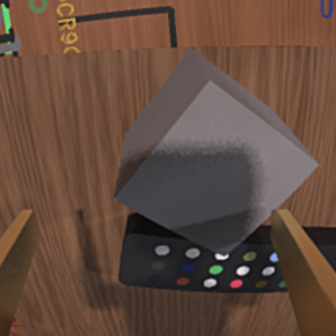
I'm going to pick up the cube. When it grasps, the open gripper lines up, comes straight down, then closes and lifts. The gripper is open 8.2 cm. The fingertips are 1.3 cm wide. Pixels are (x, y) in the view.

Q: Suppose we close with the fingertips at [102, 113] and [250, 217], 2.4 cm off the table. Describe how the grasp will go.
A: It's held firmly, and lifts cleanly.
